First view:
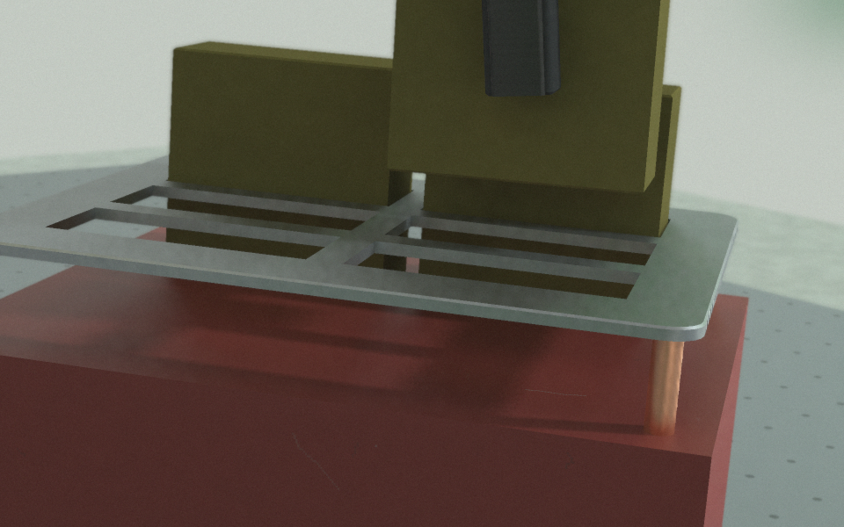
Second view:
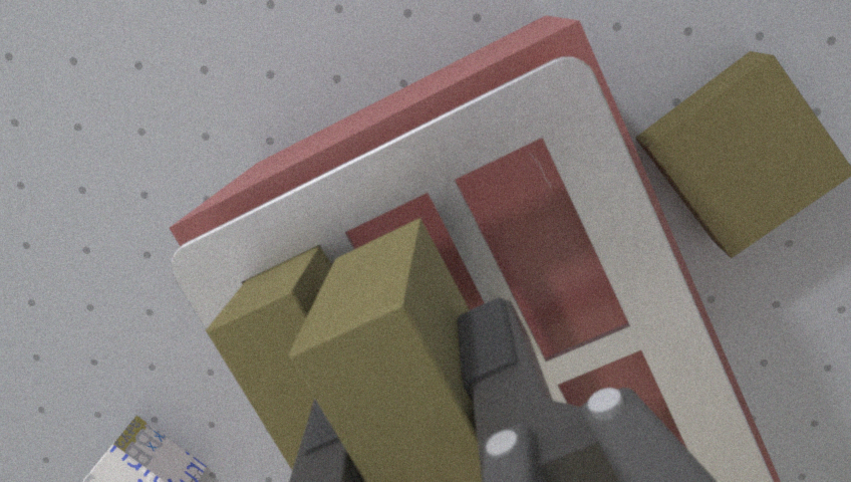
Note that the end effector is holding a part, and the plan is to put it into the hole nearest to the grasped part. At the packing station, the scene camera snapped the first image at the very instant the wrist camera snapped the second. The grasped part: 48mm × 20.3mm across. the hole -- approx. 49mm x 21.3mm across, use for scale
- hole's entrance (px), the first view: [522, 239]
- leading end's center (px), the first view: [522, 174]
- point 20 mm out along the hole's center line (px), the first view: [531, 135]
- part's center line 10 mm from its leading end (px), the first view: [526, 122]
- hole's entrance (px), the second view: [434, 303]
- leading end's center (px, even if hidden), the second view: [429, 331]
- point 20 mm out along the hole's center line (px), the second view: [429, 339]
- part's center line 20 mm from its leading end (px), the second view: [424, 374]
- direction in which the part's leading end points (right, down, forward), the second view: [0.06, -0.30, 0.95]
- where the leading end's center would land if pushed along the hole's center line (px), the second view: [432, 310]
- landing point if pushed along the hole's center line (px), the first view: [517, 237]
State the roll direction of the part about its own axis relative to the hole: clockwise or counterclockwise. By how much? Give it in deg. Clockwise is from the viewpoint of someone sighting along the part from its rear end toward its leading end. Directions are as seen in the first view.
0 deg
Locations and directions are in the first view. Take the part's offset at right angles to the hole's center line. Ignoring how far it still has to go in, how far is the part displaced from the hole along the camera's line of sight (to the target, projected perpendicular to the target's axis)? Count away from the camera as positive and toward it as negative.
+1.3 mm
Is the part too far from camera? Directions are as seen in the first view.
Yes
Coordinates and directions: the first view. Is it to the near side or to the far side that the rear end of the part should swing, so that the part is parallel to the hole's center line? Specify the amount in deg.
0 deg
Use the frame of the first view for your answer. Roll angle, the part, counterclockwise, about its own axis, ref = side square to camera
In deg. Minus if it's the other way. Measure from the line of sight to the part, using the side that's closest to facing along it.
-9
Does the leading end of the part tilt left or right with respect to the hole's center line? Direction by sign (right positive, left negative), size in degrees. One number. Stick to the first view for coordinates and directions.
1
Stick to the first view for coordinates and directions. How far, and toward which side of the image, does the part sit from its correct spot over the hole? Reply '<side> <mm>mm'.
left 1.1mm
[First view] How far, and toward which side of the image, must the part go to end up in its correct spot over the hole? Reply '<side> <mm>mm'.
right 1.1mm
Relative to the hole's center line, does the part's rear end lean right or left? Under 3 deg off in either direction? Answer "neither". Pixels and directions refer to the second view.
neither
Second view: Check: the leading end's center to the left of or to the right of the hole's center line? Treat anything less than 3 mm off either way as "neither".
neither
